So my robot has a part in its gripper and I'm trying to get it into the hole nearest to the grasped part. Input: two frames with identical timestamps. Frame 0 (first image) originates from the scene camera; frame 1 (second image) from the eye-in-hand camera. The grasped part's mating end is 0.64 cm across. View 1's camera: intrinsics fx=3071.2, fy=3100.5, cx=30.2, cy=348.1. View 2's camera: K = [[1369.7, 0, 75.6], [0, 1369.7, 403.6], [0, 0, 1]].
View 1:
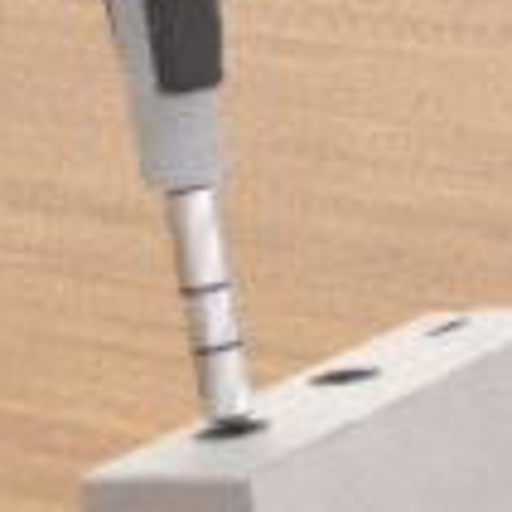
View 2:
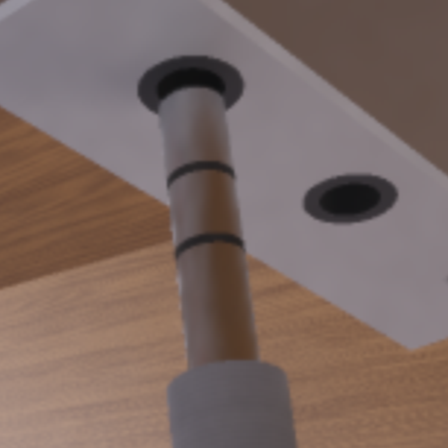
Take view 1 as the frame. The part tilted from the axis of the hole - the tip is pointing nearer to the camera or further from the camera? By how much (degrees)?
Nearer, 4 degrees

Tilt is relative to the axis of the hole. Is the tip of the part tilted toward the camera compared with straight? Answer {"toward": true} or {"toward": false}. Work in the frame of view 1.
{"toward": true}
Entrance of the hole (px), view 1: [231, 430]
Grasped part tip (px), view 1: [229, 420]
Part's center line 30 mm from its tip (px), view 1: [186, 184]
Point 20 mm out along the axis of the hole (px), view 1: [205, 274]
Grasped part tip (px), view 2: [190, 99]
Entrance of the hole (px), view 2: [190, 88]
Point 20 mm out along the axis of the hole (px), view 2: [196, 273]
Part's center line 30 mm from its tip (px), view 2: [226, 386]
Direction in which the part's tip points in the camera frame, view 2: [-0.07, -0.91, 0.40]
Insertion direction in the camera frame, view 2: [0.01, -0.92, 0.39]
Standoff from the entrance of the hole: 1.3 mm
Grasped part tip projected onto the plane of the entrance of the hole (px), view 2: [190, 88]
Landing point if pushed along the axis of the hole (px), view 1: [231, 430]
